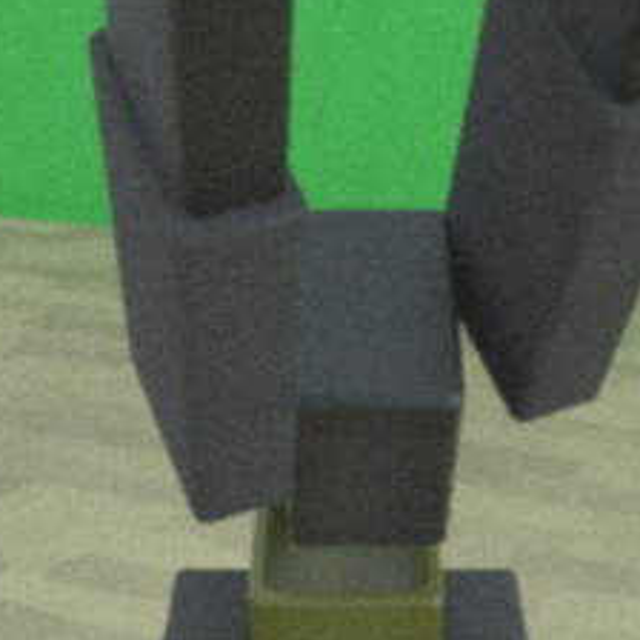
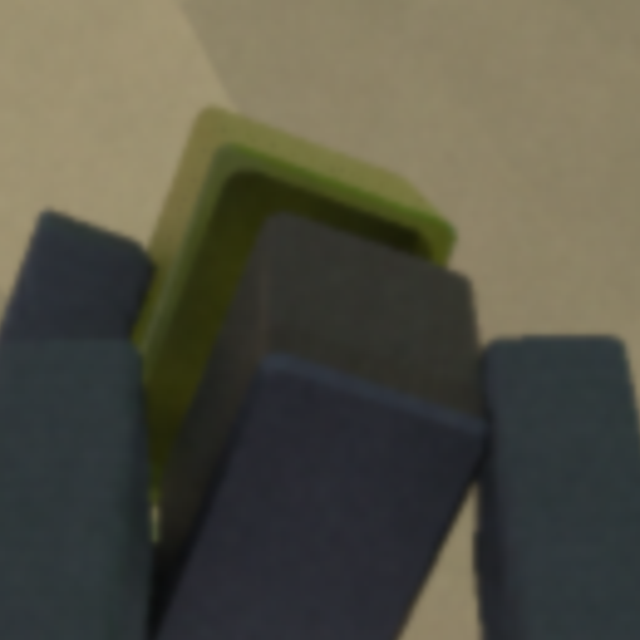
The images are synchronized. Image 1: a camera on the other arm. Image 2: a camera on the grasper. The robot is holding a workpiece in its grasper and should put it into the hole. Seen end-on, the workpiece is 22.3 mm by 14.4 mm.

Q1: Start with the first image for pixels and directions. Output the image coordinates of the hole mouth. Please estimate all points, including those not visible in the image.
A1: (345, 513)

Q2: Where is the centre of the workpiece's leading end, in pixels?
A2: (365, 452)

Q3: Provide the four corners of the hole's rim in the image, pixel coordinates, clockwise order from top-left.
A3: (271, 444), (419, 444), (430, 593), (260, 593)

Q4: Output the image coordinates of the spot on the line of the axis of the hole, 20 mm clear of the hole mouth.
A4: (345, 334)

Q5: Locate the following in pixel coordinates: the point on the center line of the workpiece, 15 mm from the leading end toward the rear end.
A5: (369, 343)

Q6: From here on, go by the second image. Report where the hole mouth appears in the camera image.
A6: (276, 357)

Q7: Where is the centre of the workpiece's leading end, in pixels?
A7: (314, 382)

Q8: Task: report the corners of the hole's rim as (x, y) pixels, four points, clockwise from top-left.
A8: (231, 161), (440, 238), (319, 546), (112, 475)

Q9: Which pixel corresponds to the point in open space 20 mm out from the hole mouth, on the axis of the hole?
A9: (303, 427)

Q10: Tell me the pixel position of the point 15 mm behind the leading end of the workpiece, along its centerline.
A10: (314, 500)

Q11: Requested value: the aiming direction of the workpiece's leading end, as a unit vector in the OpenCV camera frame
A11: [0.00, -0.46, 0.89]

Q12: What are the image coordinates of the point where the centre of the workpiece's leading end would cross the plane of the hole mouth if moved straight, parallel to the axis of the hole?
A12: (304, 359)

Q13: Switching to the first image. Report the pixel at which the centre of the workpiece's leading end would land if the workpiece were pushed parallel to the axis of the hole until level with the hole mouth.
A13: (364, 510)

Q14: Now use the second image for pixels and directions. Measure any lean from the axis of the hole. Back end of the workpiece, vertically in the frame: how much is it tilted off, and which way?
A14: 15°, down

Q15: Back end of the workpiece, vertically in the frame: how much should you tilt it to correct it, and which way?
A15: 15°, up

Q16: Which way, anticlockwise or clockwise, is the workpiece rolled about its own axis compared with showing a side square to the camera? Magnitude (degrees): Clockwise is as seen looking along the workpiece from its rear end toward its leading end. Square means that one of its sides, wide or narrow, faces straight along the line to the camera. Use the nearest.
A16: 21° clockwise

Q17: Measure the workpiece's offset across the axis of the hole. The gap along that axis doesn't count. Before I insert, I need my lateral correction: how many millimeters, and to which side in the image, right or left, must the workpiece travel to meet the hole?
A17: 1.9 mm, left

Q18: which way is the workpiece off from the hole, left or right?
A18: right

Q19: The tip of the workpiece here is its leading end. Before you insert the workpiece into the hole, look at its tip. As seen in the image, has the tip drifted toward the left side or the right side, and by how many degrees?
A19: The right side, 5 degrees

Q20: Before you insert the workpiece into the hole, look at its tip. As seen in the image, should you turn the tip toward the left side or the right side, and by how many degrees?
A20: The left side, 5 degrees

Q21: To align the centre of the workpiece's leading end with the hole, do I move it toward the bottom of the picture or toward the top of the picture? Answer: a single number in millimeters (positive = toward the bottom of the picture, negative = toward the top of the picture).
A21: -0.2

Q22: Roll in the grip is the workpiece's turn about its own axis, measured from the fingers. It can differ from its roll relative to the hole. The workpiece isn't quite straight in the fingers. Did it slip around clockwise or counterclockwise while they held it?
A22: It slipped around clockwise, 21 degrees.

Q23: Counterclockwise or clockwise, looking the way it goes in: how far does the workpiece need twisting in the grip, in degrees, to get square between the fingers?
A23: counterclockwise, 21 degrees

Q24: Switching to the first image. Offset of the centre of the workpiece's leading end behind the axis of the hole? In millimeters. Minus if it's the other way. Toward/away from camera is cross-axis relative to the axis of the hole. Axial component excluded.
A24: +0.5

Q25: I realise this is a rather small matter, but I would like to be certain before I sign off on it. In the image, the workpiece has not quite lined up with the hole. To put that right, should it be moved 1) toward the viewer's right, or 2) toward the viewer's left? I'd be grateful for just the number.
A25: 2
